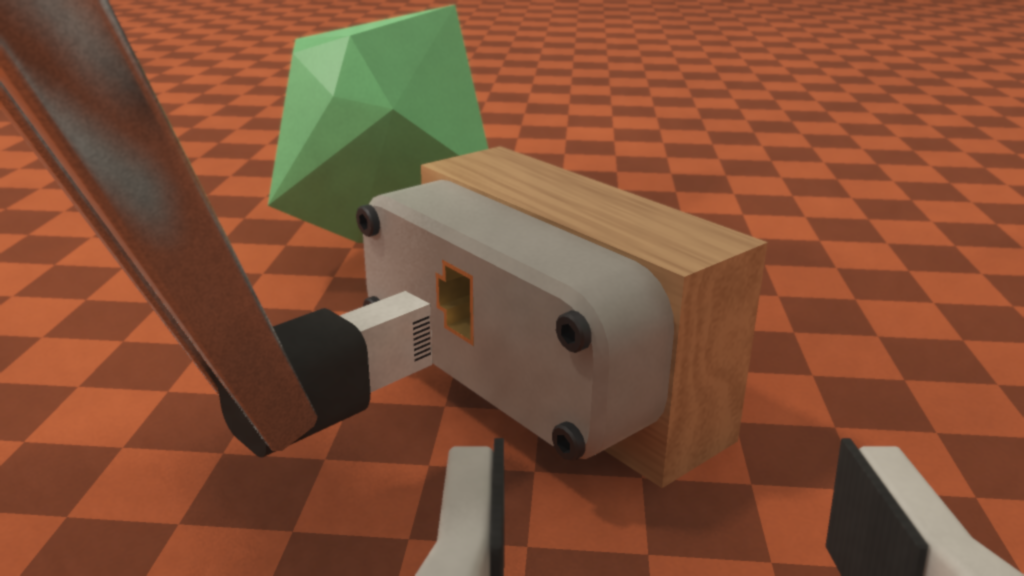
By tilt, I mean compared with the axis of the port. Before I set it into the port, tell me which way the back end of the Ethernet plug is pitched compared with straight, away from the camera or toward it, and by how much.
Toward the camera by 4°
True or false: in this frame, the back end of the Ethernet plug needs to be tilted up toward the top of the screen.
True
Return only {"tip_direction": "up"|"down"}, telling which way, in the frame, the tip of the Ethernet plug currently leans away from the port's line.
{"tip_direction": "up"}
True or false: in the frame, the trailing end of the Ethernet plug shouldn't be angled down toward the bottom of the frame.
True
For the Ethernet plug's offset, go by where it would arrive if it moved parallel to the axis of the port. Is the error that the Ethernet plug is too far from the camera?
No
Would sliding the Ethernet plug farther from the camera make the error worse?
No
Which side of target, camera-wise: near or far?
Near.
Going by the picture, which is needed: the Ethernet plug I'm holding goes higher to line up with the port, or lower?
higher
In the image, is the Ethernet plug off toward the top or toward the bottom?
Bottom
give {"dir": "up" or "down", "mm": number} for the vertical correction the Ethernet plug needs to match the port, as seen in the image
{"dir": "up", "mm": 2}
